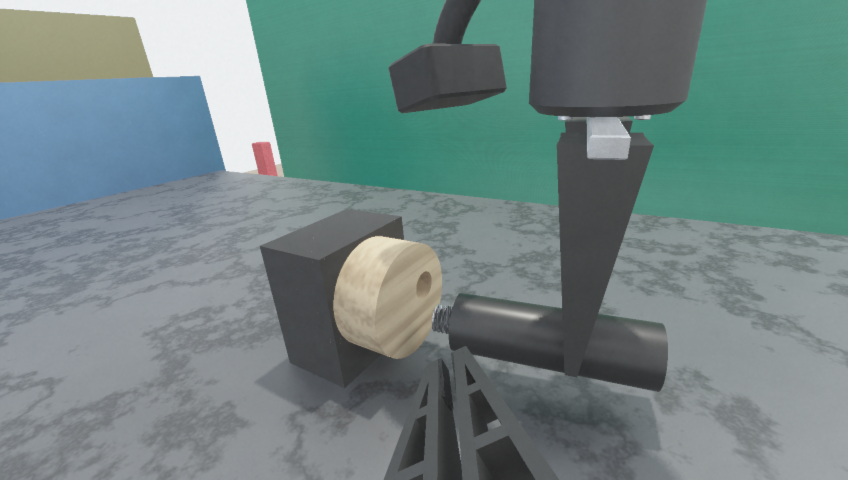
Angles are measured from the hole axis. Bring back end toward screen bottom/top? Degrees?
Toward screen bottom, 5°

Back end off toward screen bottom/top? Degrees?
Toward screen top, 5°

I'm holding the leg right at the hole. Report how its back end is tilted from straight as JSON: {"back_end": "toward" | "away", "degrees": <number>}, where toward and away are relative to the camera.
{"back_end": "away", "degrees": 11}

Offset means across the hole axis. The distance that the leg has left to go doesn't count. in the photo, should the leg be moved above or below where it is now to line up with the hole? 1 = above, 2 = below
1

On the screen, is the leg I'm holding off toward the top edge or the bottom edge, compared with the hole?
bottom
